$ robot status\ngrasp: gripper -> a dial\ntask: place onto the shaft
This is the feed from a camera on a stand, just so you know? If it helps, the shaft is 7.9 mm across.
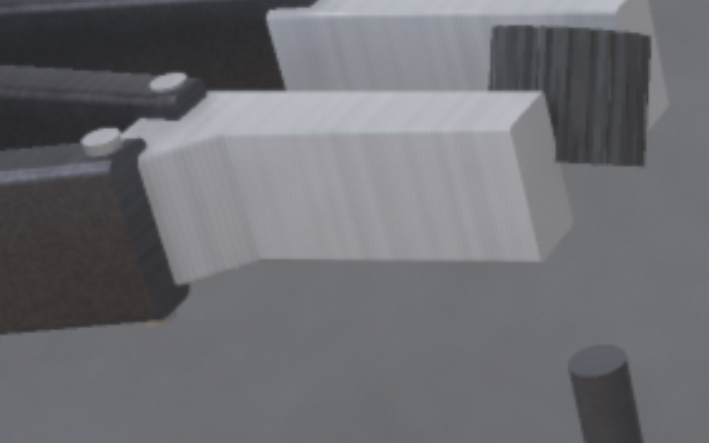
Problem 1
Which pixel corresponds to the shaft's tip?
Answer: x=597, y=360
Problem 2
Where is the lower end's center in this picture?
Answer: x=564, y=162
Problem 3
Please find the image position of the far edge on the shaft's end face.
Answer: x=594, y=345
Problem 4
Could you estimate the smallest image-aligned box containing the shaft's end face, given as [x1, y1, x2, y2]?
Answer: [567, 344, 626, 376]
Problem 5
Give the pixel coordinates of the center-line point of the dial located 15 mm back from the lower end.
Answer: x=571, y=42
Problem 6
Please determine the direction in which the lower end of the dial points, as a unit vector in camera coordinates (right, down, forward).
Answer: [-0.06, 1.00, 0.01]
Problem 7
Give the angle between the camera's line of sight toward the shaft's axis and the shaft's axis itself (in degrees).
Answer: 59 degrees
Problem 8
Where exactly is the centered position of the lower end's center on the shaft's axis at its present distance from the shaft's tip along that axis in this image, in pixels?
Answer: x=553, y=148
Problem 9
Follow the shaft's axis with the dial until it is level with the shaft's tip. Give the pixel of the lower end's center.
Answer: x=608, y=375
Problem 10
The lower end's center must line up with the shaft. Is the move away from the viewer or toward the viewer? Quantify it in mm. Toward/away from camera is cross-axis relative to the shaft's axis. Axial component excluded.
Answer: away, 5 mm
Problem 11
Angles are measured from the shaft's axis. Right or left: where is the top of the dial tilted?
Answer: right
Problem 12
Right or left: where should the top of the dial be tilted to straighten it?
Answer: left
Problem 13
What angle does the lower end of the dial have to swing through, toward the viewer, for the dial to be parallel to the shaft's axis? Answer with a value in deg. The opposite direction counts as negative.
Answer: -26
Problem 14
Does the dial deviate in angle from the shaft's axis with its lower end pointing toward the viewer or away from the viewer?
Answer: toward
